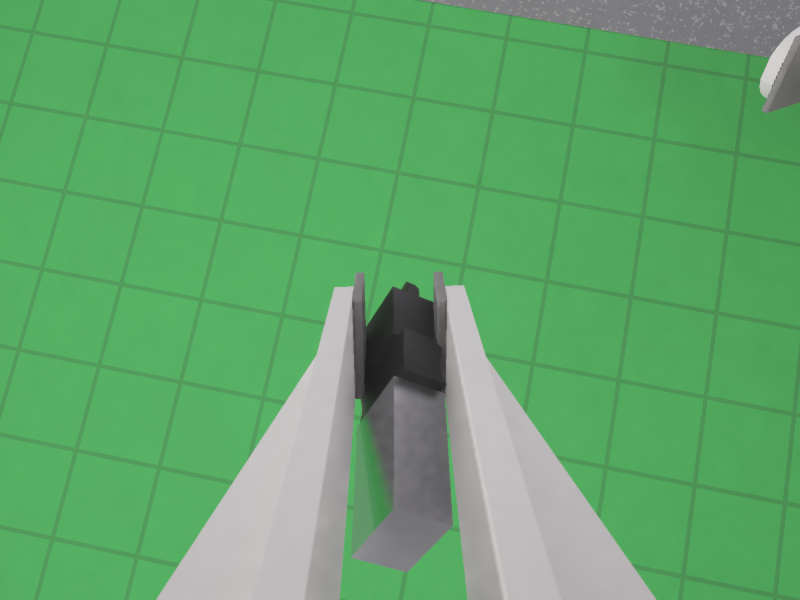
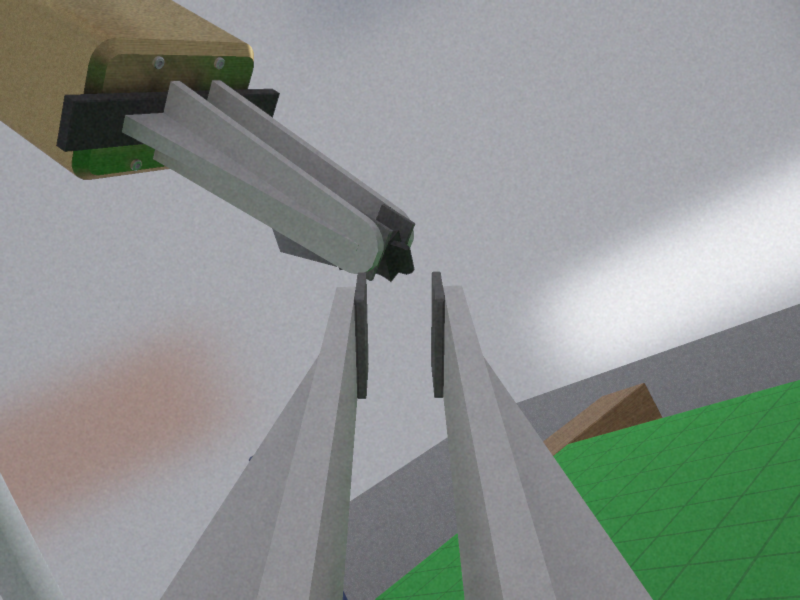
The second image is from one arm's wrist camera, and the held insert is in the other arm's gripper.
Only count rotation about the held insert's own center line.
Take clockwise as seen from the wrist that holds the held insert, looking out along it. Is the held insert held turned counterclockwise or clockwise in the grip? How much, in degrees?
27 degrees clockwise
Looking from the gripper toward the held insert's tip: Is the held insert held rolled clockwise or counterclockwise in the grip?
clockwise
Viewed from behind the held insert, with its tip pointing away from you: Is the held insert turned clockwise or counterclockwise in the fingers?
clockwise
